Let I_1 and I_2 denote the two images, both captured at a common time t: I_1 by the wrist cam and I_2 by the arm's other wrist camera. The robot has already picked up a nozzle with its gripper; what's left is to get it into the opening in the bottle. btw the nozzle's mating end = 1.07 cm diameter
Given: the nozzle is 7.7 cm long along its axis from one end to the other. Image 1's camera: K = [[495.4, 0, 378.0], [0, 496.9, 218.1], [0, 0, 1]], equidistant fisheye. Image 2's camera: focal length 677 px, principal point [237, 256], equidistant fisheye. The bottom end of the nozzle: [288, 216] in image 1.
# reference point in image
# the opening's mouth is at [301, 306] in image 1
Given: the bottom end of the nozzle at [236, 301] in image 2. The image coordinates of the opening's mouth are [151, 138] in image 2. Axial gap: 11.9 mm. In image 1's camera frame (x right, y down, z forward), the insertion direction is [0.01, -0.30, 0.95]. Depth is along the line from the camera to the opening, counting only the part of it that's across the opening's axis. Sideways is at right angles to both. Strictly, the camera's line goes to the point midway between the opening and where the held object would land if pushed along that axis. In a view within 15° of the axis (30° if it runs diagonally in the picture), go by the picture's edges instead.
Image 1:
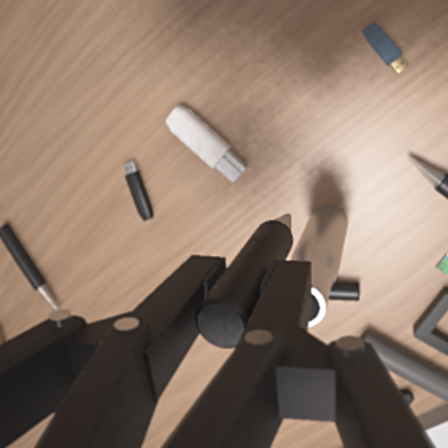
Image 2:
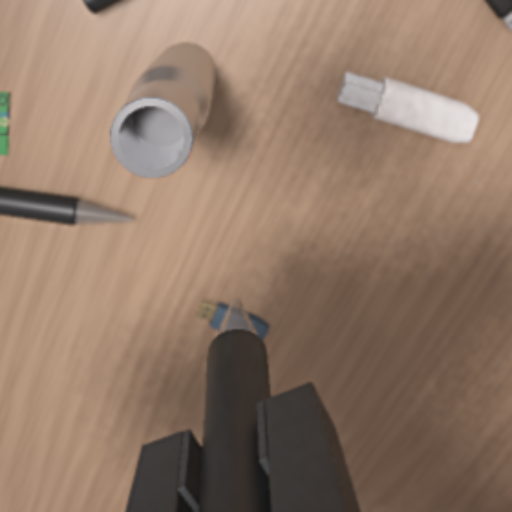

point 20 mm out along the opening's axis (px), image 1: [293, 331]
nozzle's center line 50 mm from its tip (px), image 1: [251, 274]
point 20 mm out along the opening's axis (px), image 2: [139, 161]
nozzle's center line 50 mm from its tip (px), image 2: [238, 436]
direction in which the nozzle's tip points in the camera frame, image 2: [-0.01, -0.40, 0.92]
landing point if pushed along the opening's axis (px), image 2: [236, 279]
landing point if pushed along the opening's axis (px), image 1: [294, 206]

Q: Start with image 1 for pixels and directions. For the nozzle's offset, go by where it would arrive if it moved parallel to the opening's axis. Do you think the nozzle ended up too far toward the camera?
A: Yes

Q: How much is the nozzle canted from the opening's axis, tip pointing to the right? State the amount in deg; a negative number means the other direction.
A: +1

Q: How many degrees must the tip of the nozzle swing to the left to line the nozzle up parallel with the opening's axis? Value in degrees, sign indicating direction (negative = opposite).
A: +1

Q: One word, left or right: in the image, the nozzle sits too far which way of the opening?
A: left

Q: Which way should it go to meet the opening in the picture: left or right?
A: Right

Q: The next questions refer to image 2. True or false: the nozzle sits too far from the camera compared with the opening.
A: True
